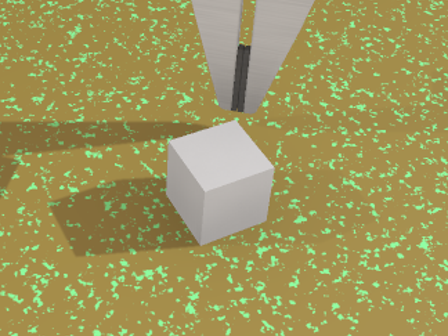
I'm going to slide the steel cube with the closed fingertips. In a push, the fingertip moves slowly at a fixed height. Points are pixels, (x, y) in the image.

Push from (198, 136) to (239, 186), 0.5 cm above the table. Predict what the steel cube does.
It slides, and turns clockwise by about 40° (seen from above).
